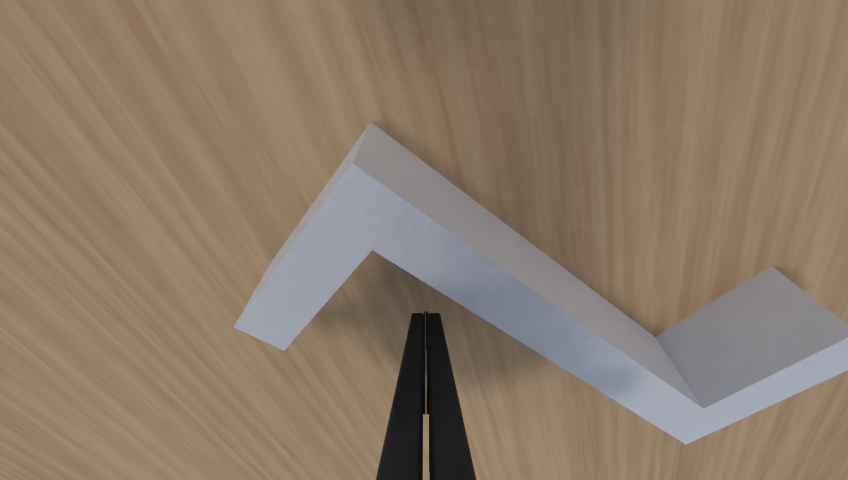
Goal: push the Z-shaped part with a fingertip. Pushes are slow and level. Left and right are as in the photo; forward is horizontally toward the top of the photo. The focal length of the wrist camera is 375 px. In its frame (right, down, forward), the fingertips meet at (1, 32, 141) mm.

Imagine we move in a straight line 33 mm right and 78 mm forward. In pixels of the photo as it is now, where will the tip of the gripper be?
(552, 110)

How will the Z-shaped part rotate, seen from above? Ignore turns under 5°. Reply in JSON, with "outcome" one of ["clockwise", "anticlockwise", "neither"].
{"outcome": "clockwise"}
